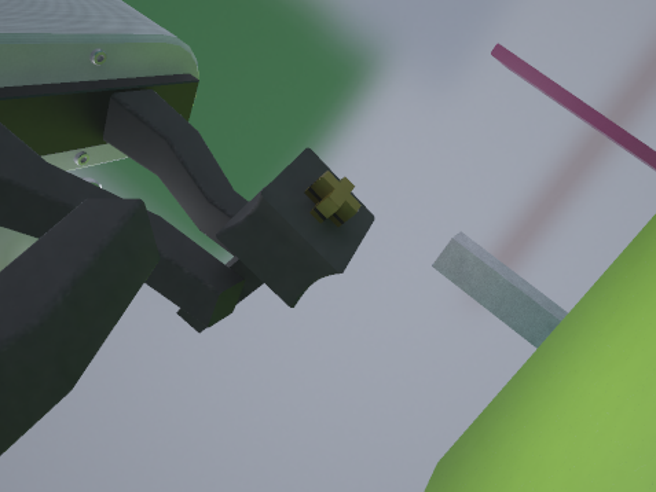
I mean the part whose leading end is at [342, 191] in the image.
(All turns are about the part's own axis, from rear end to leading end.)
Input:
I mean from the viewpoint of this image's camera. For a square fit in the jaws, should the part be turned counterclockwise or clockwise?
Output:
clockwise
